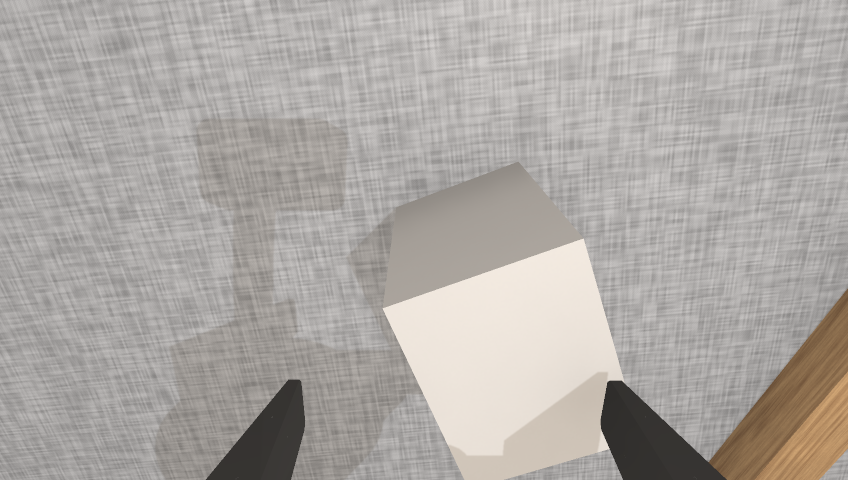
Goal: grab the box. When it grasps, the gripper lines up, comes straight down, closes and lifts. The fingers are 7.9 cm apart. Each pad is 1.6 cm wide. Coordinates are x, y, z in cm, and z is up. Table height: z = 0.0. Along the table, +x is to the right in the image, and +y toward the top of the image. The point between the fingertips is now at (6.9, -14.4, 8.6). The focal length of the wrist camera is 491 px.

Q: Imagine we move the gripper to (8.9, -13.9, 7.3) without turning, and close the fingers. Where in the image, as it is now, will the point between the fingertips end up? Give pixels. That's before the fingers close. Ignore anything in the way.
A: (521, 357)

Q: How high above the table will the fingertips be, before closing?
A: 7.3 cm

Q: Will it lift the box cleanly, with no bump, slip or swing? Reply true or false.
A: true

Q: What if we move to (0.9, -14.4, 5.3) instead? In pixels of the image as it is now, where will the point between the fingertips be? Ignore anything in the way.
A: (261, 334)

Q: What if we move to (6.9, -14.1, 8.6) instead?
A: (454, 393)

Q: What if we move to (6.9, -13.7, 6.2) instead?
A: (449, 330)

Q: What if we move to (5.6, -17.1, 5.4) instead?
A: (409, 403)
